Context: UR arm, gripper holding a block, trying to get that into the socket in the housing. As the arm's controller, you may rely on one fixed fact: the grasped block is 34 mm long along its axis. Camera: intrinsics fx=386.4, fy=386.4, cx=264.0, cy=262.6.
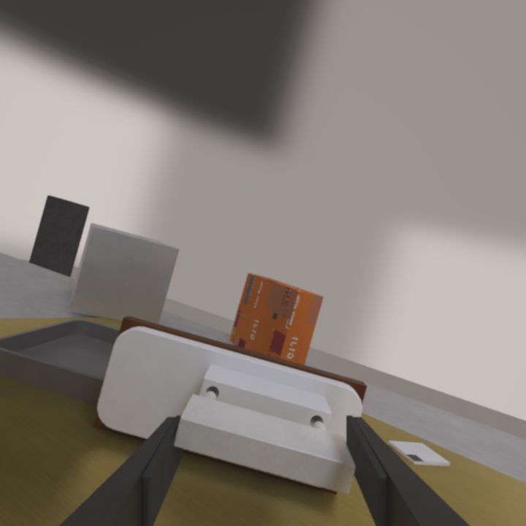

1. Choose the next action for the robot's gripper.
It's lined up and straight, so push it straight in.

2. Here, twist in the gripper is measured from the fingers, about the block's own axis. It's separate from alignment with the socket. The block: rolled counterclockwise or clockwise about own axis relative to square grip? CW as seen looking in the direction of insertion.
clockwise

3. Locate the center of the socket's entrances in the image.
[264, 407]

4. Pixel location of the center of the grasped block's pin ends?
[264, 411]

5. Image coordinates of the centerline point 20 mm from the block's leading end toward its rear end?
[264, 435]

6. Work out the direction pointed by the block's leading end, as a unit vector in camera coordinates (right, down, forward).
[0.00, -0.01, 1.00]

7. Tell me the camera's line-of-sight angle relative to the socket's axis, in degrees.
21

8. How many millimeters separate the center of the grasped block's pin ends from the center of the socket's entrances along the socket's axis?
5.2 mm

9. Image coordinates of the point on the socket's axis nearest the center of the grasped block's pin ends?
[264, 412]

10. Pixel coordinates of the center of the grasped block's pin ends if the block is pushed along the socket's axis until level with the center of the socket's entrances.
[264, 406]

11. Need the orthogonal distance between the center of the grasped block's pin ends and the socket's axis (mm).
0.3
